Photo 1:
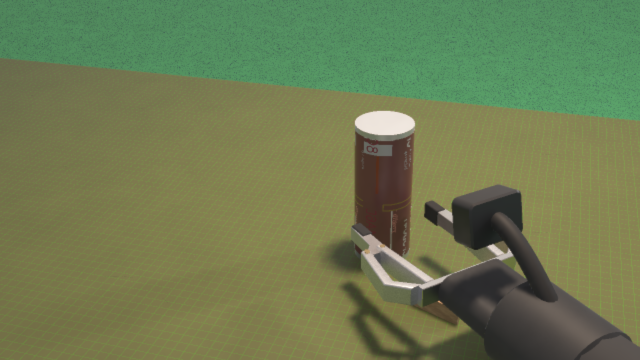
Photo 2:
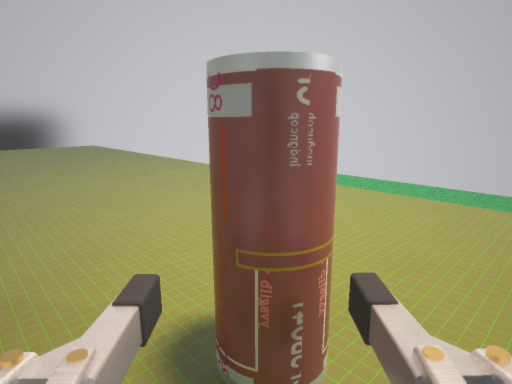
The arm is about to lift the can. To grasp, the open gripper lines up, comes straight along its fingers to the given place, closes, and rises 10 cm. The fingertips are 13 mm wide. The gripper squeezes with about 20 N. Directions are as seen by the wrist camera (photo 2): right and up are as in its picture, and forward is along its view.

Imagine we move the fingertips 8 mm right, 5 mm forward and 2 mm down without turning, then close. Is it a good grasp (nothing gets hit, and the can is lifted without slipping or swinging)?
No

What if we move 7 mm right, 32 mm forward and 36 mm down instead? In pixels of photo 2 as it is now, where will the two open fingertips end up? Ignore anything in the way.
(195, 347) and (343, 346)

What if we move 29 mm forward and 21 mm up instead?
(179, 227) and (330, 226)

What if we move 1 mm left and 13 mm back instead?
(146, 305) and (356, 304)
